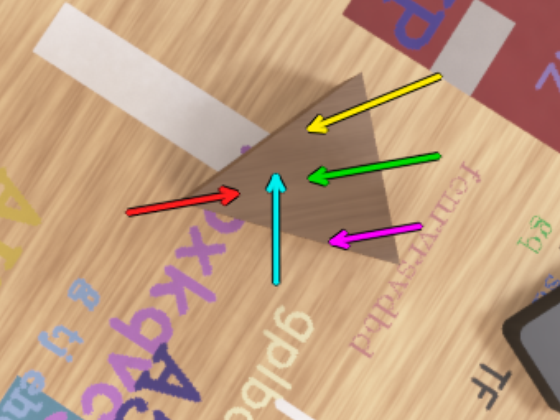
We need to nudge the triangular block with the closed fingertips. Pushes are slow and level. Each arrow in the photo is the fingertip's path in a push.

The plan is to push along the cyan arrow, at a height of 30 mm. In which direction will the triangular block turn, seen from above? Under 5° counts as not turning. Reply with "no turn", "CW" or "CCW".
CW
